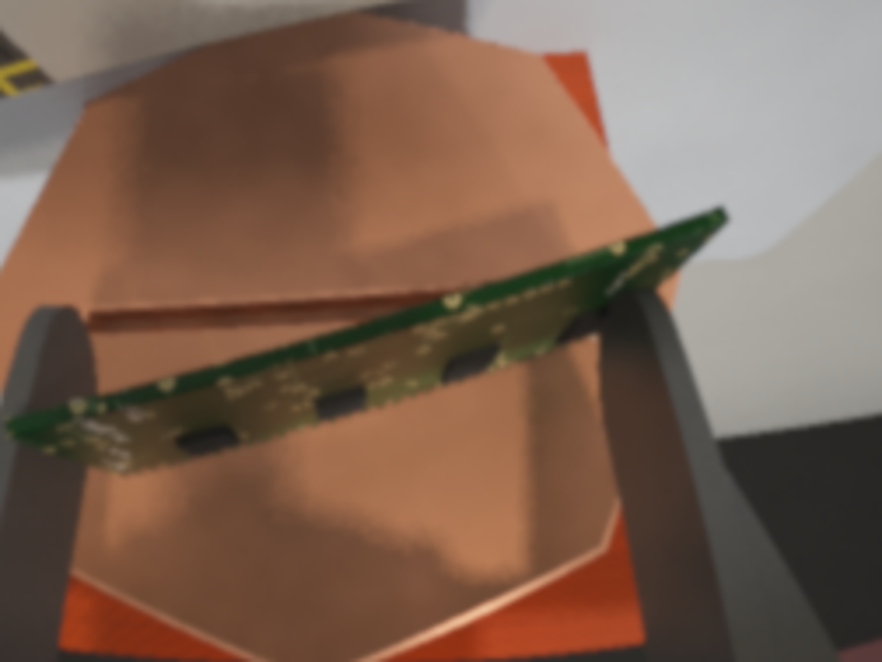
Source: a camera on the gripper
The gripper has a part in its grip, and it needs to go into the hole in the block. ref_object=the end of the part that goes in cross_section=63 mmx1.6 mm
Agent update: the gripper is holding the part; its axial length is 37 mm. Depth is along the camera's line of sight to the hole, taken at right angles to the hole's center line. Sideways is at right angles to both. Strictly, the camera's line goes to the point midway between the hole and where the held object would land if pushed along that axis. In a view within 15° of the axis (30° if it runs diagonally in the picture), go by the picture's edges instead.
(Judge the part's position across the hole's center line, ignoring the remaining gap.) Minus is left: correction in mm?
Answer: -2.2 mm
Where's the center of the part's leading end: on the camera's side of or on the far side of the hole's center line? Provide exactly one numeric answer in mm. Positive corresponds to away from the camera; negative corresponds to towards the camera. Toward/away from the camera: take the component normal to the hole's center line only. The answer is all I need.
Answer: -16.1
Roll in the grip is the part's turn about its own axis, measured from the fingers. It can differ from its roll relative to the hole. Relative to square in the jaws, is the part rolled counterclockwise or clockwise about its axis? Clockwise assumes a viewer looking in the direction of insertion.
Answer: Counterclockwise
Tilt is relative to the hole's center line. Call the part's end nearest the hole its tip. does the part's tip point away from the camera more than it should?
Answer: yes
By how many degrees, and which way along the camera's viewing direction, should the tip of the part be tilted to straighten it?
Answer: 4.4° toward the camera
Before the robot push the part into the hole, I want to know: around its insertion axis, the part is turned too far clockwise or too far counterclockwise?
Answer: Too far counterclockwise
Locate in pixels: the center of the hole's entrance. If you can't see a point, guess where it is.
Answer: (311, 308)
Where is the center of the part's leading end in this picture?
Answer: (374, 404)
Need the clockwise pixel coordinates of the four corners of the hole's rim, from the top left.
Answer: (86, 309), (554, 278), (557, 302), (84, 331)
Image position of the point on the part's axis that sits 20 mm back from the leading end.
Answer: (380, 370)
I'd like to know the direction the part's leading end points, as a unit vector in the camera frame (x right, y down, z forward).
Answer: [0.07, 0.40, 0.92]
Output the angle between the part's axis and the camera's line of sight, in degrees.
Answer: 9.8
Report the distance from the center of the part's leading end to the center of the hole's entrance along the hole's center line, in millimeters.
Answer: 3.7
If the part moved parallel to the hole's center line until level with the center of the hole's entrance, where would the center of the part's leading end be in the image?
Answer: (377, 410)
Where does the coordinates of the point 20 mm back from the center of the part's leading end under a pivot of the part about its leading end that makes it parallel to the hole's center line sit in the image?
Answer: (357, 363)
